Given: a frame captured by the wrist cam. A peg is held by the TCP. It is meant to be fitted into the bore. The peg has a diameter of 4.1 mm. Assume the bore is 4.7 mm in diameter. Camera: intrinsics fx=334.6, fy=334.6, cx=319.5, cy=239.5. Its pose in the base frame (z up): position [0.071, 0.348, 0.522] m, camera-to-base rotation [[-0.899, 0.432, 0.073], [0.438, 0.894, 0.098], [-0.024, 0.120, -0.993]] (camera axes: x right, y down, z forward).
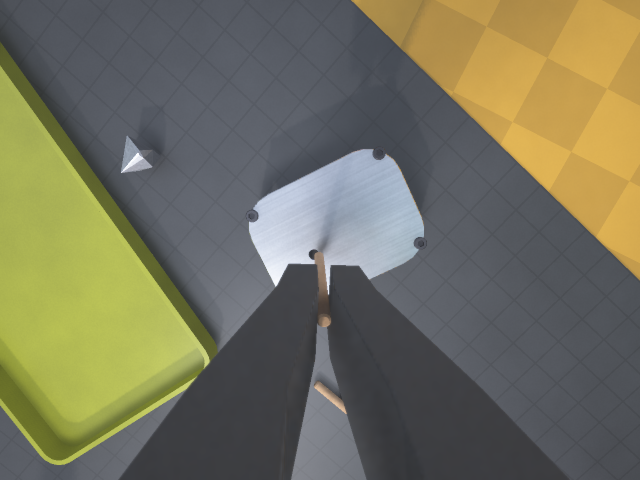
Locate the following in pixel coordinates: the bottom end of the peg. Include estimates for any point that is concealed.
(318, 255)

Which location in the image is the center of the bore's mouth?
(313, 254)

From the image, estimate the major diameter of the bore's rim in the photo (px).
11 px

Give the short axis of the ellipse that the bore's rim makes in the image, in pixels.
10 px

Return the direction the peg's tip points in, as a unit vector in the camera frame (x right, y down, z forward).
[-0.03, -0.27, 0.96]

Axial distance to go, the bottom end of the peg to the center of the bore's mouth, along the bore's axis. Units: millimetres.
Hard to tell when looking along the axis: probably 0 to 6 mm. A look from the side would help.

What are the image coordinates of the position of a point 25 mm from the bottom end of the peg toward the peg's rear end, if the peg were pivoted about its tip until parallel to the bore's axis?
(317, 267)

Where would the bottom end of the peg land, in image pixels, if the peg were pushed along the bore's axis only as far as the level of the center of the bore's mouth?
(319, 255)

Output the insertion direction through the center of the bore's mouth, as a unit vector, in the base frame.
[0.00, 0.00, -1.00]

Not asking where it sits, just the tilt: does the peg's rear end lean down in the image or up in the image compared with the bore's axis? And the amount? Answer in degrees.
down, 9 degrees

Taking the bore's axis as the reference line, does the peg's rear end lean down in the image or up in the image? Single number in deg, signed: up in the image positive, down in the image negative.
-9

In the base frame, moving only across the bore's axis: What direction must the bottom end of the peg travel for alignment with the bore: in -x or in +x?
+x

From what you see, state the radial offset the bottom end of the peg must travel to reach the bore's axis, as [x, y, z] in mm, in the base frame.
[2.0, -1.1, 0.0]

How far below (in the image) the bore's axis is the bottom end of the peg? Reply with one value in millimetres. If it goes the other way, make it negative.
0.2

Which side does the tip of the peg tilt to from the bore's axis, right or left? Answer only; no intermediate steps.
left

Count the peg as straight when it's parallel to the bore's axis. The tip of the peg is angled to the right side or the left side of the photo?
It is angled to the left side.

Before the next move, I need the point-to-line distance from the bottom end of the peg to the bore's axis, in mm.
2.3 mm
